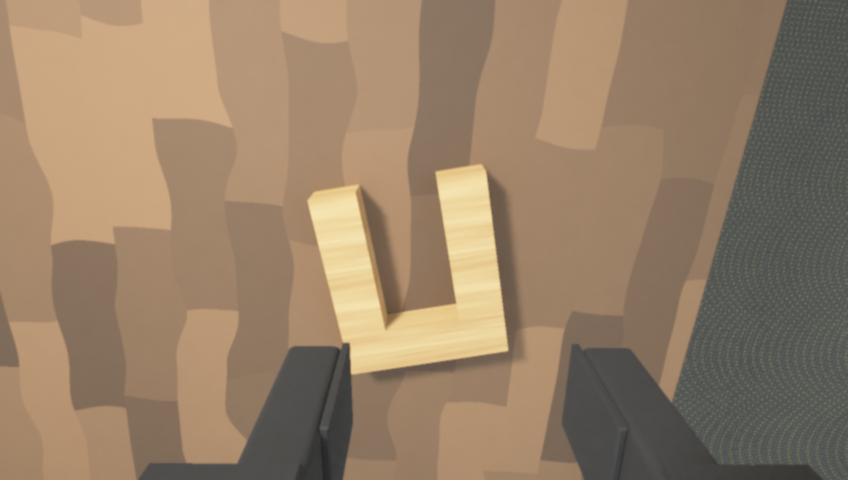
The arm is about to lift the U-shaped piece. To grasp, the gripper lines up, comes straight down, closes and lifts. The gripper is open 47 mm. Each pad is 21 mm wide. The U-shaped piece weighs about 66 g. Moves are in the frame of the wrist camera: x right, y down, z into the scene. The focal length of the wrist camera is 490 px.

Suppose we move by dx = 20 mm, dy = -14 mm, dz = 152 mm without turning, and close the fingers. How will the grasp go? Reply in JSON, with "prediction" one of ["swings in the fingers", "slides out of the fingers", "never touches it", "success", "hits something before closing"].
{"prediction": "success"}

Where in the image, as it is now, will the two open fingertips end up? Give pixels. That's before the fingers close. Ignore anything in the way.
(432, 272) and (520, 272)

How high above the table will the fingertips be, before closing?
15 mm

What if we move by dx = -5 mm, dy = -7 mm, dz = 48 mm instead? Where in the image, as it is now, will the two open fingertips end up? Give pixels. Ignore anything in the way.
(359, 317) and (508, 319)
